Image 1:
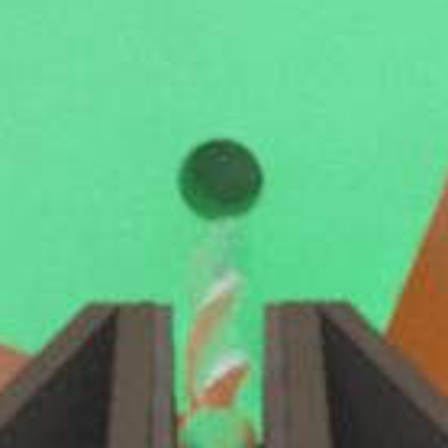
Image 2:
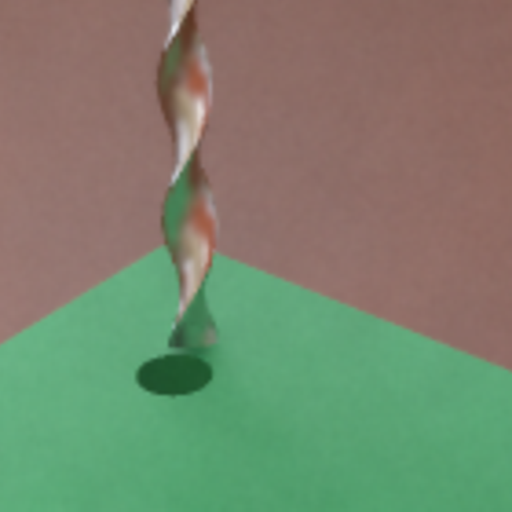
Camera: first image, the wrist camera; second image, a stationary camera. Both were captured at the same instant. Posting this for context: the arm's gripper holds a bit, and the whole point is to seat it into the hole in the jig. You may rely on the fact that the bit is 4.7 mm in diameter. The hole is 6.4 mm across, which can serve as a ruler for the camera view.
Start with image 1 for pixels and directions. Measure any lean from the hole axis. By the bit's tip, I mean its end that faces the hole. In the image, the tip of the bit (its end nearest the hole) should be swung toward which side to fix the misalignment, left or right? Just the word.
right

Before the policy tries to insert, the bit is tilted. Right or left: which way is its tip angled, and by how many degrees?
Left, 3 degrees

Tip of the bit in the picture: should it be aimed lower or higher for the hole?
lower

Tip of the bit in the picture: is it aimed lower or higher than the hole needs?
higher

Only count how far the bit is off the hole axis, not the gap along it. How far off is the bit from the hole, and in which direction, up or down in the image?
4 mm down

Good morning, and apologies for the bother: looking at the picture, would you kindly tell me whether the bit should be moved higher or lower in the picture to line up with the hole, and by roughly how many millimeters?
Higher, by 4 mm
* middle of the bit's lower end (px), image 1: (217, 238)
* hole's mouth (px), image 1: (220, 181)
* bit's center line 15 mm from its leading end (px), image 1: (218, 326)
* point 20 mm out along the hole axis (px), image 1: (202, 211)
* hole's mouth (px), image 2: (174, 374)
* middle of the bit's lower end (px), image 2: (193, 343)
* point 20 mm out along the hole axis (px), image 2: (156, 162)
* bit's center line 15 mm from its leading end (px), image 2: (187, 168)
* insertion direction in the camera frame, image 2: [0.12, 0.93, 0.34]
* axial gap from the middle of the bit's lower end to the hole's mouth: 1 mm
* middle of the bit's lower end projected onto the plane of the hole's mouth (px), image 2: (194, 349)
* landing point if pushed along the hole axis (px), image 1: (218, 237)

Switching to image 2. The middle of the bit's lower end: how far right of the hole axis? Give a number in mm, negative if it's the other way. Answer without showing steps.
2

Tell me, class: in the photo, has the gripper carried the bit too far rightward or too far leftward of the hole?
It has carried it too far rightward.
